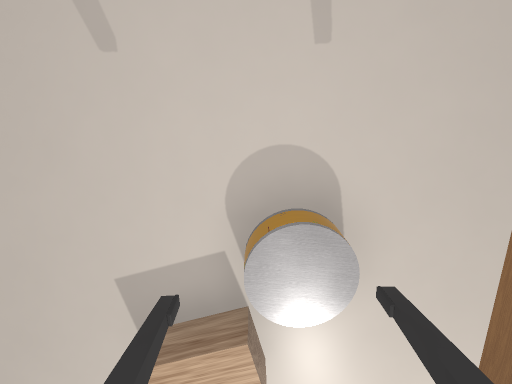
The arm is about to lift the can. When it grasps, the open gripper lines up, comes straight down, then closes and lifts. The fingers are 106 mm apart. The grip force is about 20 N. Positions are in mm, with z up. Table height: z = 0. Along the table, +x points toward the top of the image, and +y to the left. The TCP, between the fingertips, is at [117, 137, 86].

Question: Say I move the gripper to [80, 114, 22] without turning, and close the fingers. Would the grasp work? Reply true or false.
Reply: true
